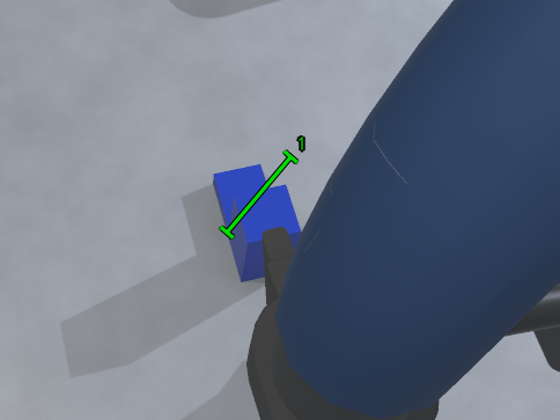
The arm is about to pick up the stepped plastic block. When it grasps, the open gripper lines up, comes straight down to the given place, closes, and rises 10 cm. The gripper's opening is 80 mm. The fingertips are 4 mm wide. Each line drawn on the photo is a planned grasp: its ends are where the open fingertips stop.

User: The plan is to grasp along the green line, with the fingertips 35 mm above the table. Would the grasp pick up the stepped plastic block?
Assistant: No.
